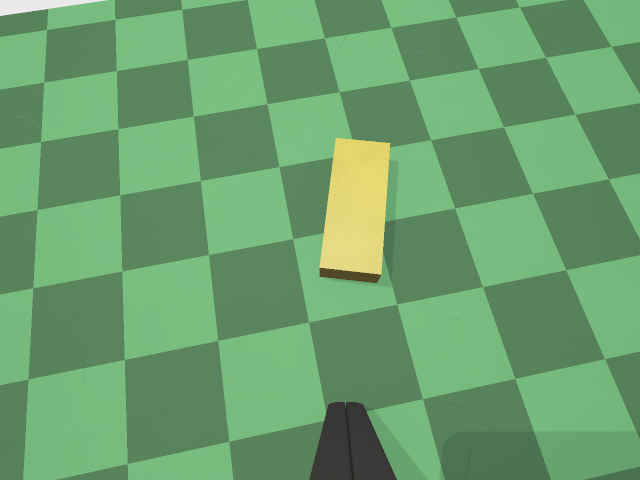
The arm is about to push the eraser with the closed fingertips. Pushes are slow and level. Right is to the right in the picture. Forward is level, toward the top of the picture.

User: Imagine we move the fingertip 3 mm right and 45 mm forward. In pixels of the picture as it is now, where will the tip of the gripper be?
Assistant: (350, 267)

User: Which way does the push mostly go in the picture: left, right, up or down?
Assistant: up

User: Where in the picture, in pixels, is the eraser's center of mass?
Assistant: (355, 208)

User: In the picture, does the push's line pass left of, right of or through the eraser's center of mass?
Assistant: Through it

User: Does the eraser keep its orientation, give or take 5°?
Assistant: Yes
